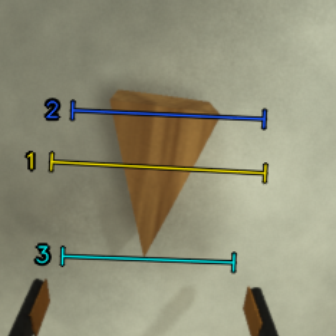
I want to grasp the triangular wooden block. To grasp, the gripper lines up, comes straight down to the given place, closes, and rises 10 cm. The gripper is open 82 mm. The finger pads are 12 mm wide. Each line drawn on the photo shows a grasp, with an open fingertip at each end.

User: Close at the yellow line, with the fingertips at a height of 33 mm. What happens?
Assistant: A finger catches its edge, and pushes it aside.
